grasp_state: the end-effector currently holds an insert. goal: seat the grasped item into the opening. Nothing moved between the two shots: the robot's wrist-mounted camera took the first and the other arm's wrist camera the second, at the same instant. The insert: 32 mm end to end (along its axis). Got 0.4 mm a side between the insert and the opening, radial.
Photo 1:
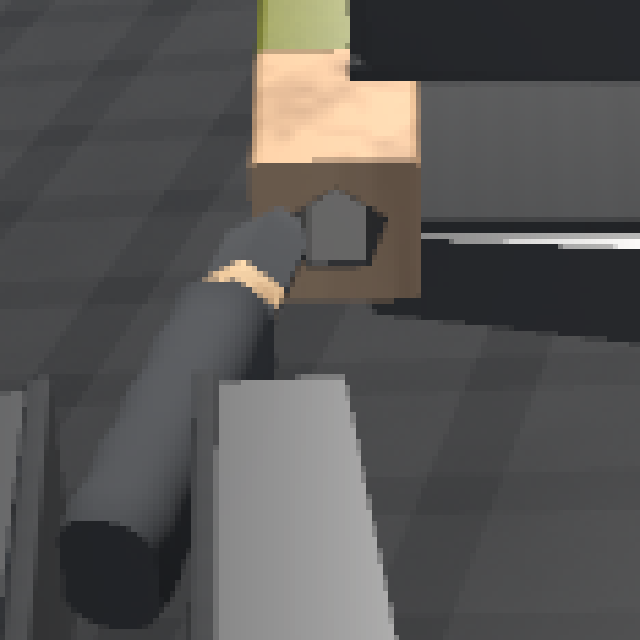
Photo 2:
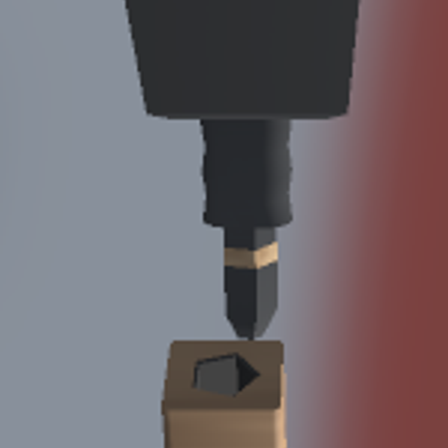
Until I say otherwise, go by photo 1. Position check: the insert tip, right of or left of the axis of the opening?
Left
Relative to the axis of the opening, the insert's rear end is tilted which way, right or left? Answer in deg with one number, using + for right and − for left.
-15
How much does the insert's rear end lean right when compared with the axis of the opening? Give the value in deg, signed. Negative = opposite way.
-15
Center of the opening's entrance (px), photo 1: (336, 231)
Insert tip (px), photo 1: (280, 222)
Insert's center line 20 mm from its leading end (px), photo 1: (179, 430)
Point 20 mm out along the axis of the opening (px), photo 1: (335, 444)
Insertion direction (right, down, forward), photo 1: [0.00, -0.52, 0.85]
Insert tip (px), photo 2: (249, 335)
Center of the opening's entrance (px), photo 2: (224, 374)
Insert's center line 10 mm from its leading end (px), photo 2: (248, 233)
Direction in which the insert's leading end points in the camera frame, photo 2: [0.00, 0.94, 0.33]
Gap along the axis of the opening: 2 mm
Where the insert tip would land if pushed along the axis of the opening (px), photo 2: (250, 352)
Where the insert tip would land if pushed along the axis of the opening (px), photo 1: (281, 203)
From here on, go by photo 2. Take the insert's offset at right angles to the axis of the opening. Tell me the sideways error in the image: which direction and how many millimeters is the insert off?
Right, 3 mm
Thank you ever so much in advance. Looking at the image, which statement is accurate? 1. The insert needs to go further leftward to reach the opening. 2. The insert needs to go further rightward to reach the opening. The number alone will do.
1
